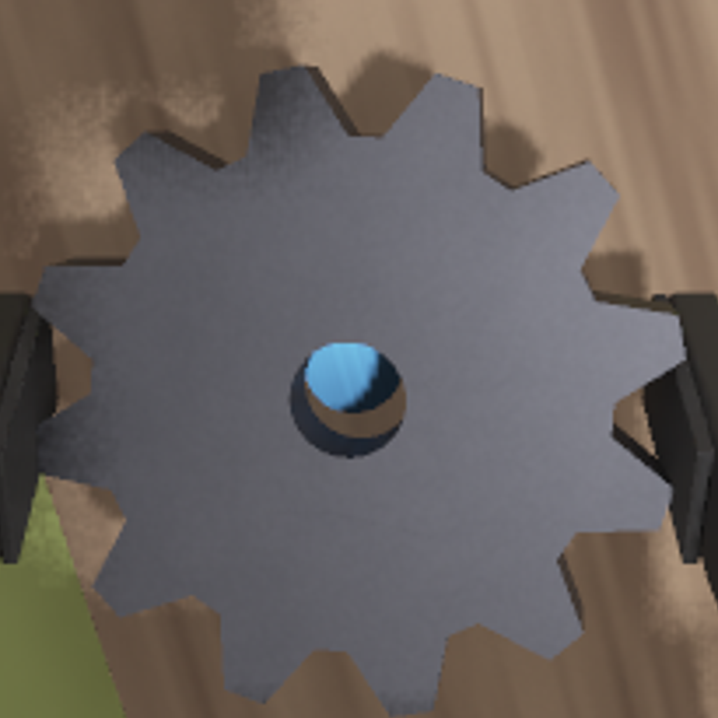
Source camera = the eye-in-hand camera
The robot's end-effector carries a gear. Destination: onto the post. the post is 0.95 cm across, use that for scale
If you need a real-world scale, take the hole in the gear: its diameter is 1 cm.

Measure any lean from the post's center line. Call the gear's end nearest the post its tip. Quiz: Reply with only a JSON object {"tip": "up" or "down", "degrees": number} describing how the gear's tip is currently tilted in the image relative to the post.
{"tip": "down", "degrees": 4}
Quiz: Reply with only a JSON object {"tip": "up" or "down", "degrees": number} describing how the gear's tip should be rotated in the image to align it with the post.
{"tip": "up", "degrees": 4}
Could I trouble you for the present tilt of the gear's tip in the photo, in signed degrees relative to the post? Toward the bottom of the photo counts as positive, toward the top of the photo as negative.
+4°
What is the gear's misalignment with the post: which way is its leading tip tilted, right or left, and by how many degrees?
Right, 10 degrees
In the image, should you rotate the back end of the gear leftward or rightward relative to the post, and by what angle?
Rightward, 10°
